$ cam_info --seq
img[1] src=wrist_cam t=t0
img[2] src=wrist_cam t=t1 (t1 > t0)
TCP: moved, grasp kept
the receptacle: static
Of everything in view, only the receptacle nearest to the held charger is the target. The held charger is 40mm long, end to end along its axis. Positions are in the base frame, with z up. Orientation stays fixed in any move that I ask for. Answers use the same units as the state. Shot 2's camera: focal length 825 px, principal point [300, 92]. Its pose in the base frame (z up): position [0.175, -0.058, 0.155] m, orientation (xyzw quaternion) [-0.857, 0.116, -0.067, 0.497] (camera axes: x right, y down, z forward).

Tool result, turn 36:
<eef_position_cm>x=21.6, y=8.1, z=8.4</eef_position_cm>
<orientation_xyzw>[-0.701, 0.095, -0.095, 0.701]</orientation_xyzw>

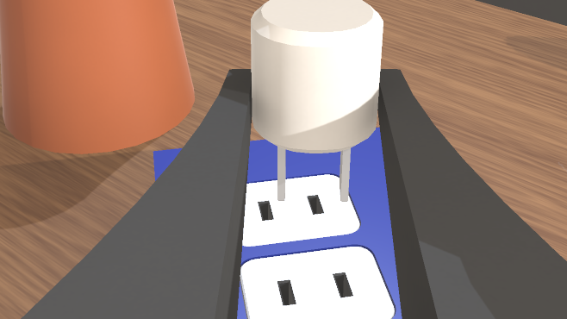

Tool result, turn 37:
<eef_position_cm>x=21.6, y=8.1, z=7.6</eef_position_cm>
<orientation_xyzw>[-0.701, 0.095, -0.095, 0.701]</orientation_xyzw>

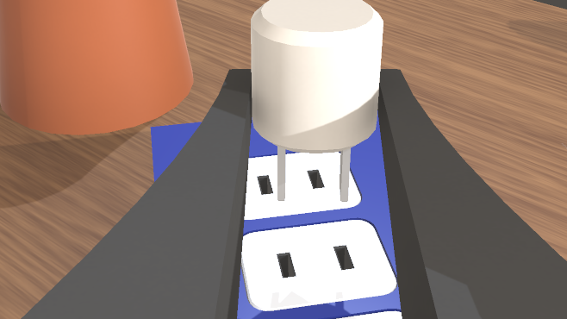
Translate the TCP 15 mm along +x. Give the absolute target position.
x=23.1, y=8.1, z=7.6

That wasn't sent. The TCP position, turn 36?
x=21.6, y=8.1, z=8.4

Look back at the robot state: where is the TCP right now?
x=21.6, y=8.1, z=7.6
